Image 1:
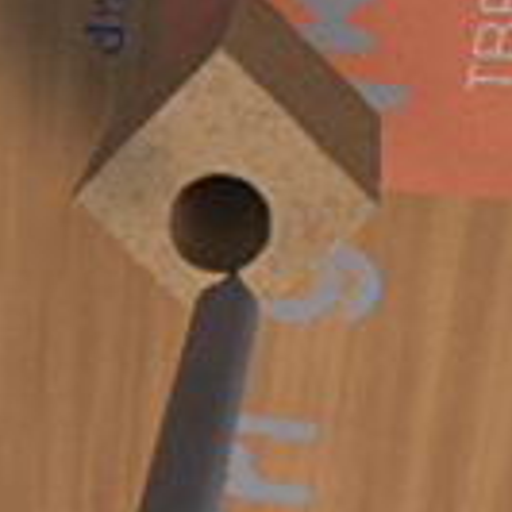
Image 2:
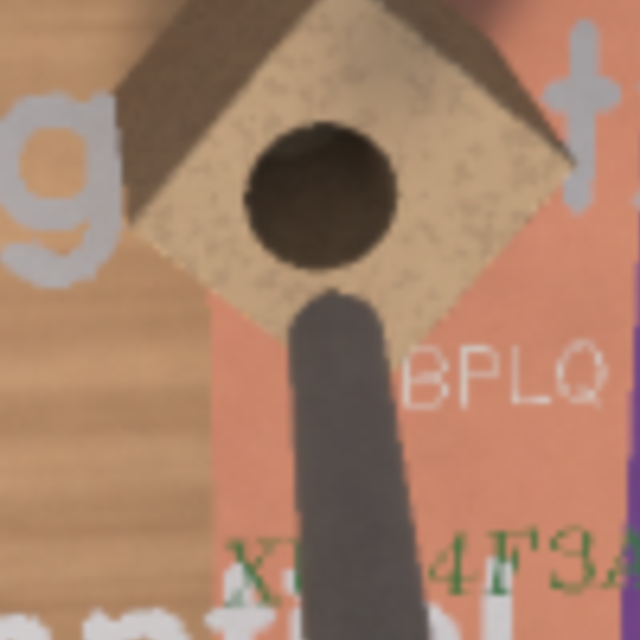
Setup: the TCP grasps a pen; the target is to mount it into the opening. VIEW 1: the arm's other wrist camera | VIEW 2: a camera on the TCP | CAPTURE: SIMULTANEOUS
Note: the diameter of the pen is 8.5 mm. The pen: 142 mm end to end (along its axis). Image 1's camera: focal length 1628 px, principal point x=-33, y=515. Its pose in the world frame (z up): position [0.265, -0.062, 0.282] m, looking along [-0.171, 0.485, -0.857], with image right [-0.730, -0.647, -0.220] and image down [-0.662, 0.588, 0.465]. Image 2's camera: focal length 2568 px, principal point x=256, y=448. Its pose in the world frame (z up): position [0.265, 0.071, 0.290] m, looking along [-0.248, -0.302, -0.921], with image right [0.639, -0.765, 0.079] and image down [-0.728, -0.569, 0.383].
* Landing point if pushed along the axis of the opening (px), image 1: x=245, y=232
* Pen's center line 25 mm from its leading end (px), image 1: x=216, y=354
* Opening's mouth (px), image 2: x=321, y=197
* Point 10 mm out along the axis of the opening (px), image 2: x=332, y=229

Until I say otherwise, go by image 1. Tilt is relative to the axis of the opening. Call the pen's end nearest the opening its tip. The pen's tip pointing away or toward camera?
toward

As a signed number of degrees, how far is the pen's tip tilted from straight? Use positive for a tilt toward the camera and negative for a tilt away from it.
+4°
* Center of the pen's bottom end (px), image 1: x=235, y=272
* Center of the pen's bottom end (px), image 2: x=331, y=293
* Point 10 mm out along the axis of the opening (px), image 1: x=213, y=246

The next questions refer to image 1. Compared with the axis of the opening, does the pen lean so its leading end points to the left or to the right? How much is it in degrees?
0 degrees
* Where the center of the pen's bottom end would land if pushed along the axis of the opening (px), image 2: x=312, y=235
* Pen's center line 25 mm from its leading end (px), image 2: x=341, y=390
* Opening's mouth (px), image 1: x=219, y=224

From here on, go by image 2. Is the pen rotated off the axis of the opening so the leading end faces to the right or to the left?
Right

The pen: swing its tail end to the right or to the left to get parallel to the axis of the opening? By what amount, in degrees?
4 degrees right
